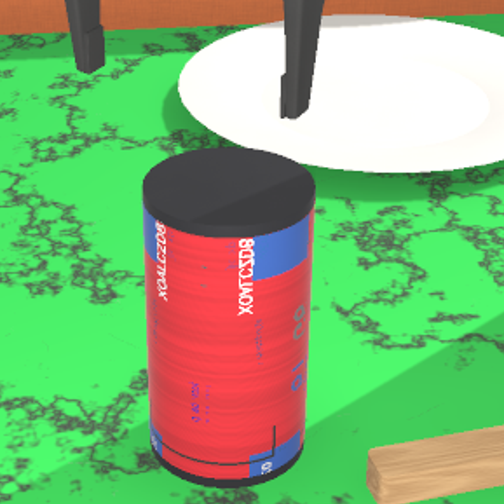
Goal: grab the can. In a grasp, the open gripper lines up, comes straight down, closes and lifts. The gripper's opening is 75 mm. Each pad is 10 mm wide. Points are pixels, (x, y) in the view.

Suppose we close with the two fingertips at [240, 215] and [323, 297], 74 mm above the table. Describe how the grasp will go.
A finger hits the can on the way in.
